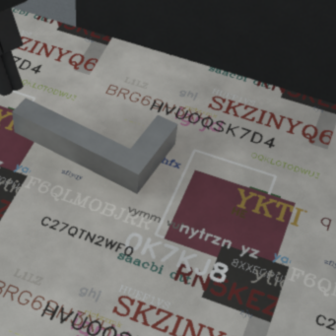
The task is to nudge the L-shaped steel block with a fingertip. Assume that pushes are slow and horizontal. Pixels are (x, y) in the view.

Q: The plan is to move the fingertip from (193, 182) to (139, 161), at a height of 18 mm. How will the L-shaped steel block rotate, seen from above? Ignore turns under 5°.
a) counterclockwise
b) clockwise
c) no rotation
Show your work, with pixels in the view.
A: In the view, it goes mostly left.
The center of mass is at (99, 145).
The push's line passes through the center of mass.
Pushing left, through the center of mass, slides it with almost no turn.
Answer: c
